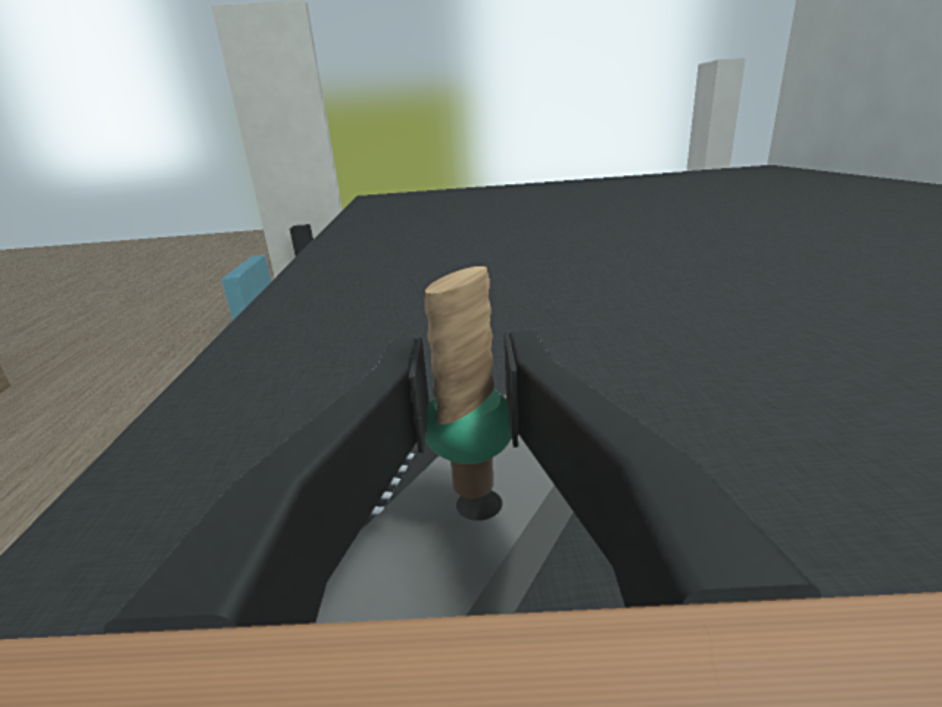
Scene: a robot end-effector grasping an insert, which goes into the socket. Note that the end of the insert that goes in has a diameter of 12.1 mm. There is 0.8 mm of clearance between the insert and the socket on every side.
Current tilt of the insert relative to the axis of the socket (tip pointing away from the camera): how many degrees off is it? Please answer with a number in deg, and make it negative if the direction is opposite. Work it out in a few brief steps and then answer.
If it were straight, the insert would be seen about 51° from end-on
It's seen about 51° from end-on
Its top leans 51 - 51 = 0°
Answer: 0

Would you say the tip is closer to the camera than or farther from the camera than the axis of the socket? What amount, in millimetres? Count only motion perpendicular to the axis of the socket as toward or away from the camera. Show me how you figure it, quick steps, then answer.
Tip at (473, 484), socket at (479, 503)
Gap along the axis ≈ 6.4 mm
Pushed straight in, it lands at (474, 501)
Its miss has a component of 2.2 px farther from the camera
Scale that way ≈ 2.33 px/mm
Offset = 2.2 / 2.33 = 0.9 mm
Answer: Farther, 0.9 mm
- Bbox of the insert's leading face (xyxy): [453, 472, 492, 498]
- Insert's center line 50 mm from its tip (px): (461, 325)
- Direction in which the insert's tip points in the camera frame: [0.06, 0.91, 0.42]
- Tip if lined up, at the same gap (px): (478, 486)
